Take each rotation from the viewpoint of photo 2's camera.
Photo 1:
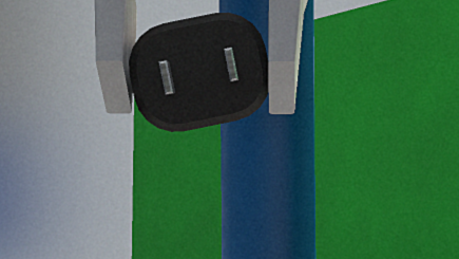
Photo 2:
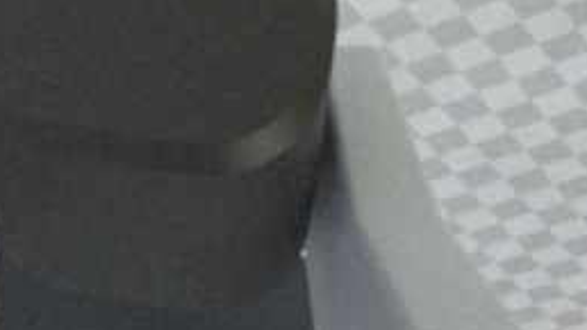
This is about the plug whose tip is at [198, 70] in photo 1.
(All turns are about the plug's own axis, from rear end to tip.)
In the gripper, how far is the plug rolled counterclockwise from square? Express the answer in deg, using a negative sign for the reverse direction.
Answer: -11.7
